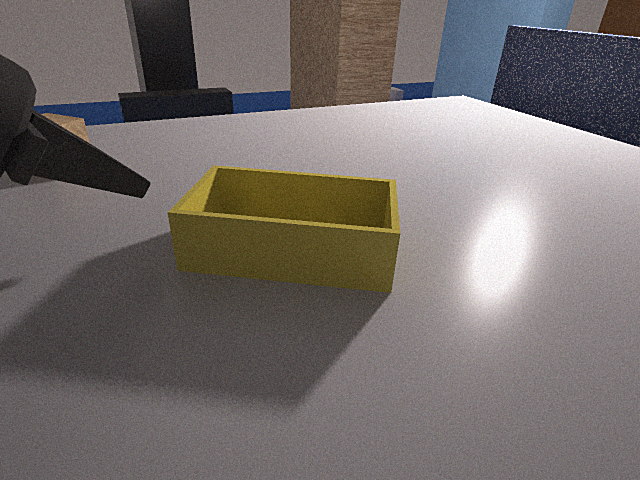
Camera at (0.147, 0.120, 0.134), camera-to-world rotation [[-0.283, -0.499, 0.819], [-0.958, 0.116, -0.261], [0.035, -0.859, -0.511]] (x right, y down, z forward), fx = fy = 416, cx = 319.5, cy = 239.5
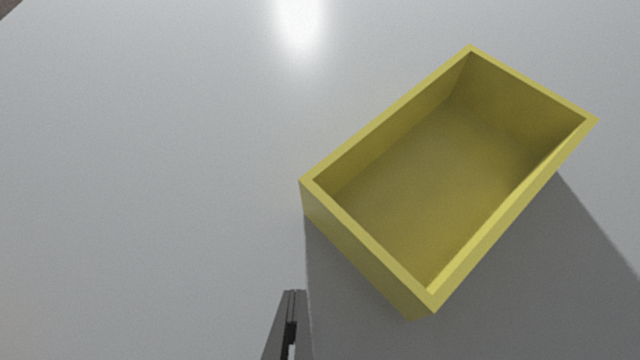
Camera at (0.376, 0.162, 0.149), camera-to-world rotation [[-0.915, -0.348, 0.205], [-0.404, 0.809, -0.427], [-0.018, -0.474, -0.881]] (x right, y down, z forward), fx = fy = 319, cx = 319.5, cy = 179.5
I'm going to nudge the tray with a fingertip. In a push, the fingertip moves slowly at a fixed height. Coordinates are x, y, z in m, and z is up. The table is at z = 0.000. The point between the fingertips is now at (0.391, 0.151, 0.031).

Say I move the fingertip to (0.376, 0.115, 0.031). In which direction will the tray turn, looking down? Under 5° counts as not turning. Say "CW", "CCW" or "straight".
straight
